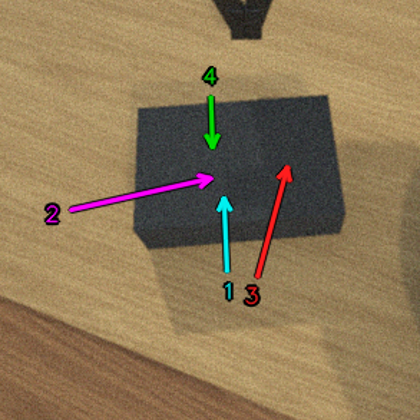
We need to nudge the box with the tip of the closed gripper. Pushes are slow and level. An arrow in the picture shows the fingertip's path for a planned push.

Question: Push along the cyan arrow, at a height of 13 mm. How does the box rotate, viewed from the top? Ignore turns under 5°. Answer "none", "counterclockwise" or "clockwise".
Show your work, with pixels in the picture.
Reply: The push goes from [227, 270] to [224, 198].
In the picture, it goes mostly up.
The center of mass is at [239, 171].
The push's line passes left of the center of mass.
Pushing up, left of the center of mass, turns it clockwise.
Answer: clockwise
